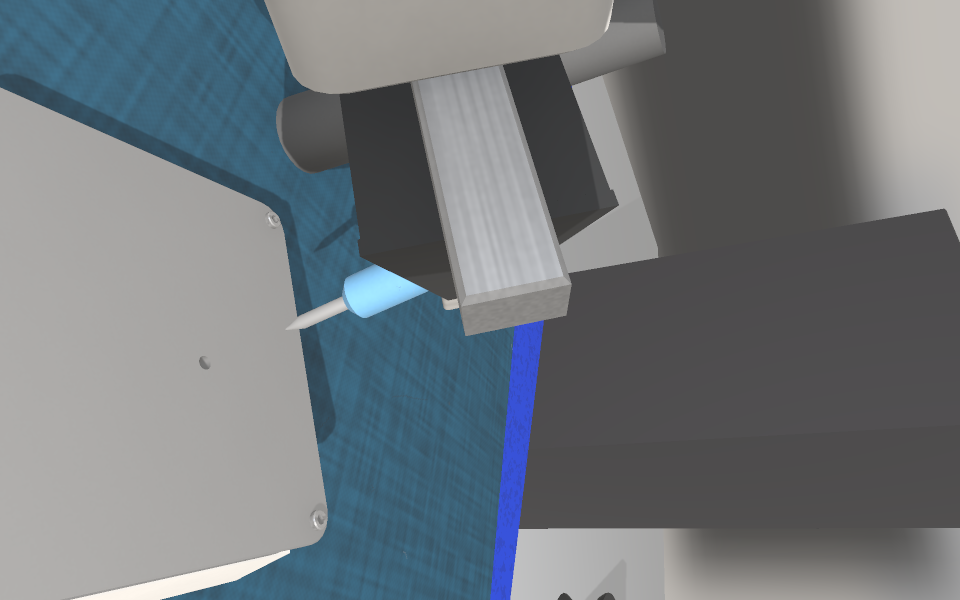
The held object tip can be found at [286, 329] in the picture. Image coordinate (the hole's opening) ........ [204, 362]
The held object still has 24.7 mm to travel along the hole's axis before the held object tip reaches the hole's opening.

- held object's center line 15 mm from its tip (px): [341, 304]
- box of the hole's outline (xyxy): [199, 355, 210, 369]
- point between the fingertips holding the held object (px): [459, 260]
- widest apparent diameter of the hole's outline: 14 px
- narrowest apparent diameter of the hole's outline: 11 px
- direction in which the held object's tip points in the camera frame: [-0.88, 0.37, 0.31]
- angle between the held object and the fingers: 67°
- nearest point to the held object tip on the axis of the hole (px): [286, 328]
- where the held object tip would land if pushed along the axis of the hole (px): [204, 363]
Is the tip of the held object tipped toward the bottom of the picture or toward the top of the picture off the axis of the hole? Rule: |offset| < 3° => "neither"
neither
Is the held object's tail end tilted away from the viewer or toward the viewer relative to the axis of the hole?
away
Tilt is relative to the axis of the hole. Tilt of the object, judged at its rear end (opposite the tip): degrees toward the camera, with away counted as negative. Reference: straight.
-3°
